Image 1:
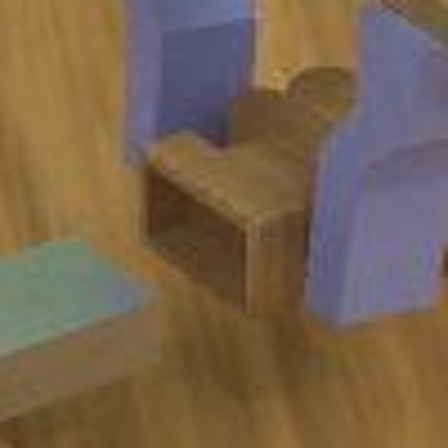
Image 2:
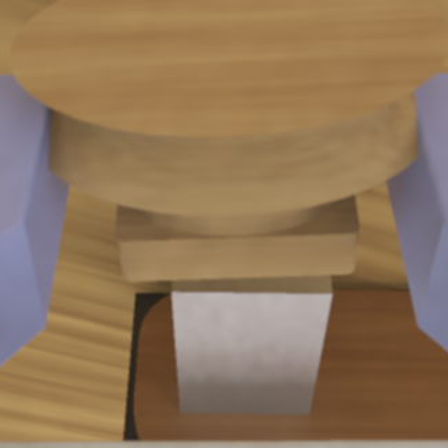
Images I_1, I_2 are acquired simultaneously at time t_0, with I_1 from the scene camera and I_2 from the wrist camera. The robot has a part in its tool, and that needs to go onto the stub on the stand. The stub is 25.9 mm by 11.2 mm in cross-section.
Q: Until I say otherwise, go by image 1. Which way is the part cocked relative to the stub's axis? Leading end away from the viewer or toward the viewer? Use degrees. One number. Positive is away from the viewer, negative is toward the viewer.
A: -4

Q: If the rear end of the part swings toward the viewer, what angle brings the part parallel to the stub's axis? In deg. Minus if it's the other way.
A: 4

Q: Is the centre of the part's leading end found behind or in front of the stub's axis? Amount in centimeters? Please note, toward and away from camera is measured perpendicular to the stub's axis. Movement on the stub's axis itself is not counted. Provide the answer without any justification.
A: in front, 0.03 cm

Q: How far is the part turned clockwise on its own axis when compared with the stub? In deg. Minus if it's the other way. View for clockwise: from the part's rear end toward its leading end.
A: -1

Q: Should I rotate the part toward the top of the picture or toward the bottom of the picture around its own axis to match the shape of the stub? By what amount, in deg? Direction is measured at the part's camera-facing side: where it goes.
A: up, 1 deg
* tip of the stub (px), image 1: (117, 297)
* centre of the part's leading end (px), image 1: (195, 233)
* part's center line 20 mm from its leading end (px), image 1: (296, 198)
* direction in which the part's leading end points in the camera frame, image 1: [-0.84, 0.35, -0.42]
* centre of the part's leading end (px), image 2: (237, 228)
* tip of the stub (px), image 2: (251, 264)
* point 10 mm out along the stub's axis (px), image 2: (253, 228)
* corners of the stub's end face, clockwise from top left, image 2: (174, 235), (327, 237), (332, 294), (171, 292)
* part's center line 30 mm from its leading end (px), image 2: (229, 76)
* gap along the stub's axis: 1.63 cm
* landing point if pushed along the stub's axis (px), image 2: (235, 287)
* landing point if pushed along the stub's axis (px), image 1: (106, 264)
